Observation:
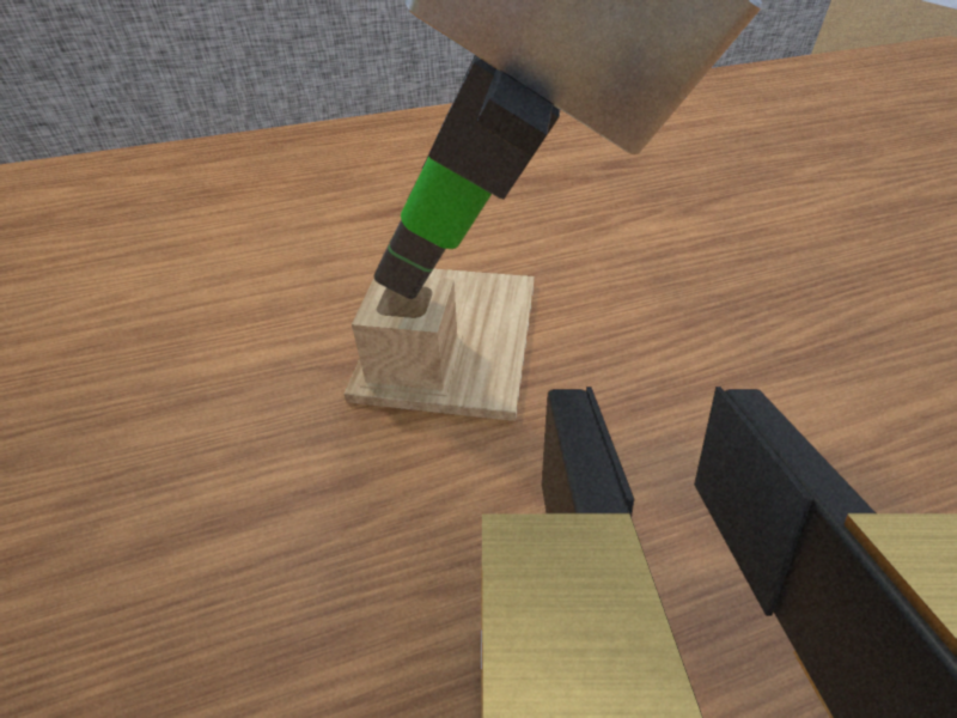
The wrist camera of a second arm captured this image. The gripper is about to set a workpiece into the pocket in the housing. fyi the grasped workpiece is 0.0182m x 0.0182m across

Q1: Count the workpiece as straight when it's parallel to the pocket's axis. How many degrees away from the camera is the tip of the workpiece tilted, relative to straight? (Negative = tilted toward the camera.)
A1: 14°
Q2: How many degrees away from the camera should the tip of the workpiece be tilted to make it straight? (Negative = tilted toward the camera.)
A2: -14°
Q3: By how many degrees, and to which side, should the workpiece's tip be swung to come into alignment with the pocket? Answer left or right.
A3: 26 degrees, right
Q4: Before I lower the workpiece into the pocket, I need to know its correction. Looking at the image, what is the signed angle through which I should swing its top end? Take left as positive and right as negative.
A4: 26°
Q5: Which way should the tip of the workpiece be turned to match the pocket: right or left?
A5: Right
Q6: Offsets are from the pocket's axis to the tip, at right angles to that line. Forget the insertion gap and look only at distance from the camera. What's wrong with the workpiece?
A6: Too close to the camera.
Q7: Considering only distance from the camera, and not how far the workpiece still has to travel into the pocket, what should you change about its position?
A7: Move it farther from the camera
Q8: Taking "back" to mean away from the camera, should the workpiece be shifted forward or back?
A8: back
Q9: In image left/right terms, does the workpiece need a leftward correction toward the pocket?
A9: No
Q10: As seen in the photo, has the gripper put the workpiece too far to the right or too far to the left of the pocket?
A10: It has put it too far to the left.
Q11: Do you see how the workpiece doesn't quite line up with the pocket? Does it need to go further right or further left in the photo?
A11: It needs to go further right.
